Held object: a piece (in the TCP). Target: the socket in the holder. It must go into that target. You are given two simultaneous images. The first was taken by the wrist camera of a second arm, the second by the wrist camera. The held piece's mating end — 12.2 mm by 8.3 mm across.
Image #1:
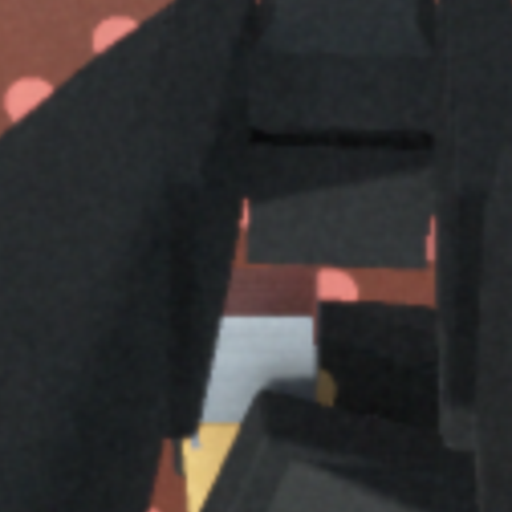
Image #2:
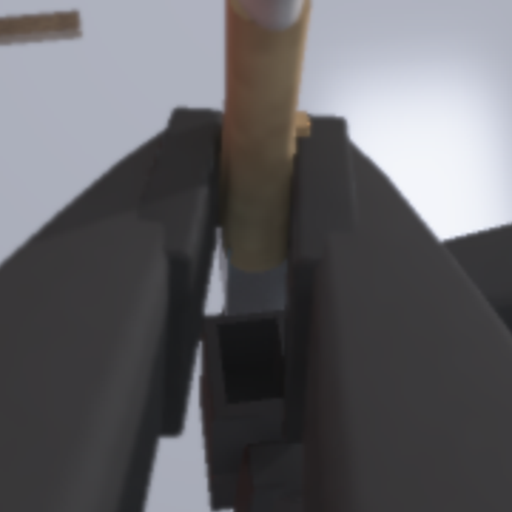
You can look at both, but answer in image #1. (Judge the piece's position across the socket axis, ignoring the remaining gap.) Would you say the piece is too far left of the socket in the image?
Yes
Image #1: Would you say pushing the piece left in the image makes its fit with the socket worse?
Yes
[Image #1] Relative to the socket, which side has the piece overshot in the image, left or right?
Left
